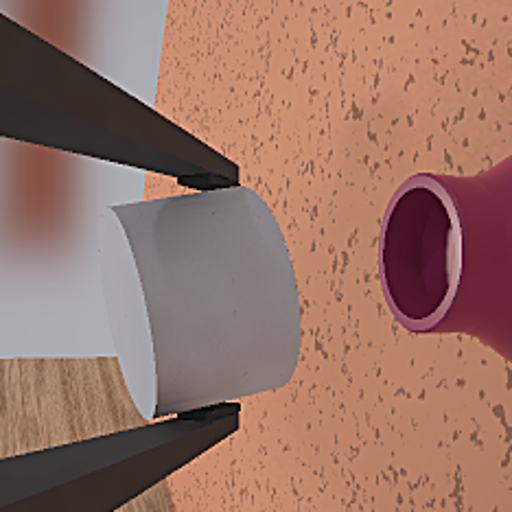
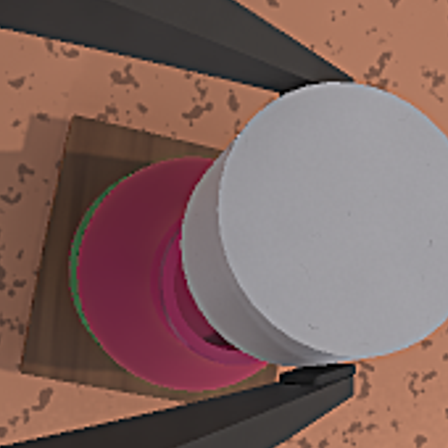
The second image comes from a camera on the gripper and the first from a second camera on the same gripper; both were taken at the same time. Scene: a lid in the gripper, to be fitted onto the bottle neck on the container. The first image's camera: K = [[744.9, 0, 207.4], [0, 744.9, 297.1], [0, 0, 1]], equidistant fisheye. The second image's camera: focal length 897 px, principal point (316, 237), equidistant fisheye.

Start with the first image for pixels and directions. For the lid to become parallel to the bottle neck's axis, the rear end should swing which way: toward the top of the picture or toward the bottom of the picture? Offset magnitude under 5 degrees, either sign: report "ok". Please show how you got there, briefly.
Leading end at (256, 287)
20 mm back along its center line: (165, 306)
If it were straight, that would be at (163, 287)
The difference has a component of 18.6 px toward the bottom of the picture
At about 4.94 px/mm, that's 18.6 / 4.94 = 3.8 mm
Its rear end leans asin(3.8 / 20) = 11° that way, so its leading end points toward the top of the picture
=> up
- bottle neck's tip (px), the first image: (416, 253)
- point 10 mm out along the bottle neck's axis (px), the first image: (379, 252)
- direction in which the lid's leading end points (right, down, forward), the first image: [0.94, -0.19, 0.29]
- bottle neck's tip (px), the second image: (241, 283)
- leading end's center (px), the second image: (297, 248)
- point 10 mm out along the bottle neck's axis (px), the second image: (253, 285)
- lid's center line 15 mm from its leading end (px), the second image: (325, 232)
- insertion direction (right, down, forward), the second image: [-0.34, 0.00, 0.94]
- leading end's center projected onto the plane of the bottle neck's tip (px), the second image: (239, 246)
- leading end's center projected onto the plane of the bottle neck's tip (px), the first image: (417, 288)
